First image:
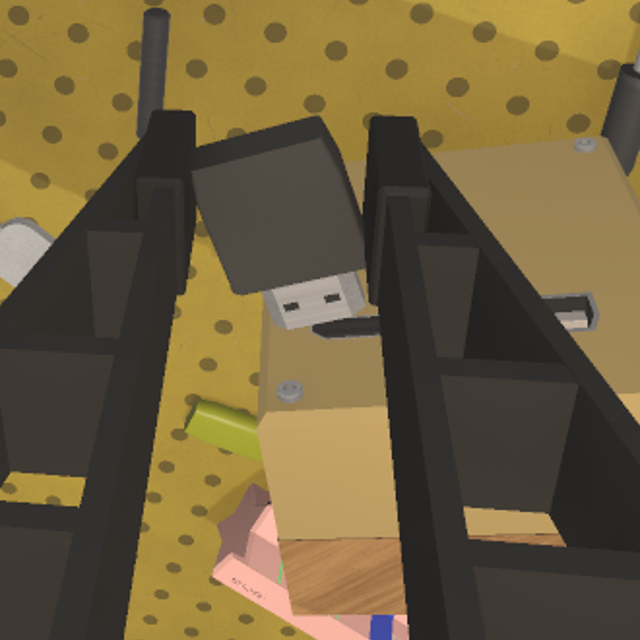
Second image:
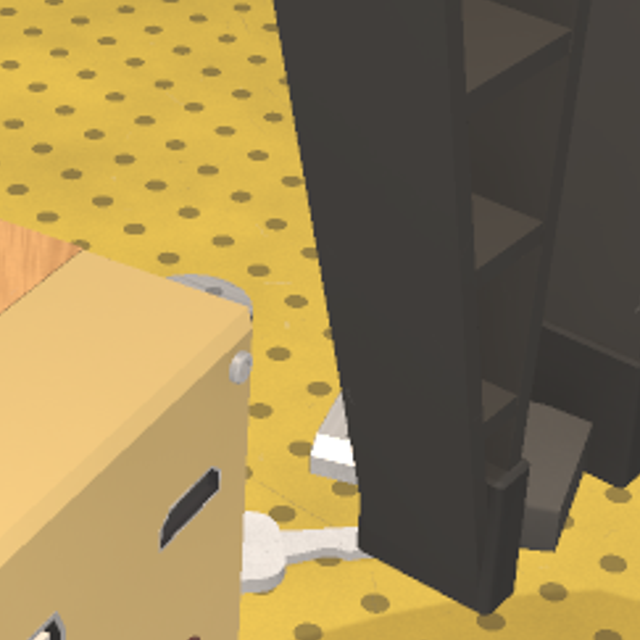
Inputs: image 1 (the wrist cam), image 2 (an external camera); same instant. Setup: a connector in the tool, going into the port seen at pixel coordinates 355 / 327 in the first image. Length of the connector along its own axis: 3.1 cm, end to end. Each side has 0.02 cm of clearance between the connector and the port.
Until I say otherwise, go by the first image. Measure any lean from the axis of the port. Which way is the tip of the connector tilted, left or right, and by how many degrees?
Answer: Right, 10 degrees

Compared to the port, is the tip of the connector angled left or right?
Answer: Right.

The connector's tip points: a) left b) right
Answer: b

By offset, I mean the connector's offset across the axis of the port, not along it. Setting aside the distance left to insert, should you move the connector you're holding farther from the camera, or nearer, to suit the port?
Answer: Farther

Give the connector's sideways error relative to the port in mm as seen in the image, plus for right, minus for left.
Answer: -5 mm

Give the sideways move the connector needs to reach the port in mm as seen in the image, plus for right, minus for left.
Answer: +5 mm
